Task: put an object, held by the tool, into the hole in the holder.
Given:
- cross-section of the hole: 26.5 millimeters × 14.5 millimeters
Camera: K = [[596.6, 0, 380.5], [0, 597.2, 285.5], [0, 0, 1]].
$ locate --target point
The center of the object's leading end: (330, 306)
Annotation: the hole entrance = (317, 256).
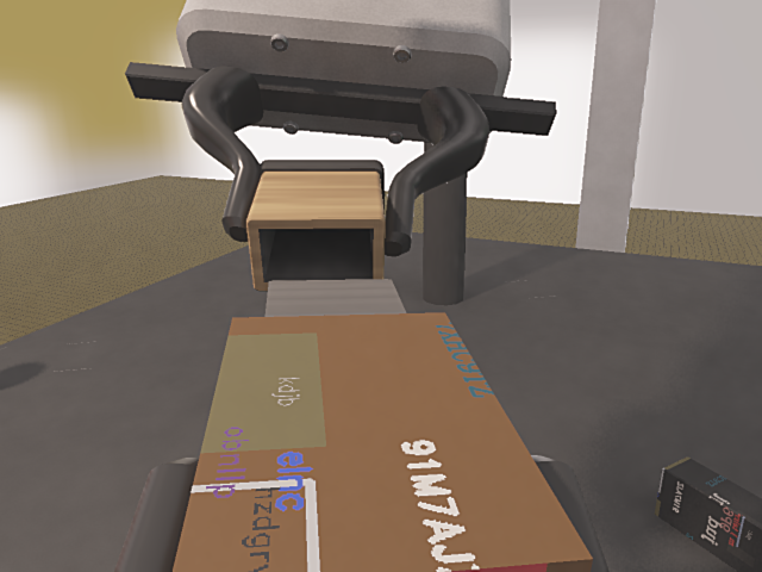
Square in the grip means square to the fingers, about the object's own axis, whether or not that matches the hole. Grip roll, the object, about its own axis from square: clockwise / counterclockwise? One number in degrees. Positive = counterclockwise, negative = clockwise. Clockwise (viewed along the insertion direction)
-1
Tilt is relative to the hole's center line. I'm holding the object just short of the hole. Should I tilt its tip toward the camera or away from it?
Toward the camera.
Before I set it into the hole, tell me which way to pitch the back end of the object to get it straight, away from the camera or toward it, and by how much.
Away from the camera by 12°
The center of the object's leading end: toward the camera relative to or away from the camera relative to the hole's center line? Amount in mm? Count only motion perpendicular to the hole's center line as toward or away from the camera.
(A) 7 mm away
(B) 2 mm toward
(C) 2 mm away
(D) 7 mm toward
B
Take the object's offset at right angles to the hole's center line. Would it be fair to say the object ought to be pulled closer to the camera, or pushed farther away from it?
pushed
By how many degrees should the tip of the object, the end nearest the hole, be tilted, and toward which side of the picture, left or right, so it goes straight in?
4° to the right
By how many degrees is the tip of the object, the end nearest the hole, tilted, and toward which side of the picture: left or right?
4° to the left
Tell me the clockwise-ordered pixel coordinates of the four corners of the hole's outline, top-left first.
(258, 228), (373, 228), (373, 281), (263, 282)
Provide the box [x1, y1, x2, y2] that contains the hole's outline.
[258, 228, 373, 282]
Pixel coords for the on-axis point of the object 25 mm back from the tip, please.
(339, 365)
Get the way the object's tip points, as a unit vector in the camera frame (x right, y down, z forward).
[-0.14, -0.35, 0.93]
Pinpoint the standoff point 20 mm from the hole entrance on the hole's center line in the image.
(313, 302)
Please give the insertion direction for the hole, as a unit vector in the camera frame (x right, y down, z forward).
[-0.05, -0.53, 0.85]
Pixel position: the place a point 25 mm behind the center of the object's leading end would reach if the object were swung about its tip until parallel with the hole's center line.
(326, 391)
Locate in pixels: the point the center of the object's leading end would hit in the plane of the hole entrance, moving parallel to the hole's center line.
(333, 248)
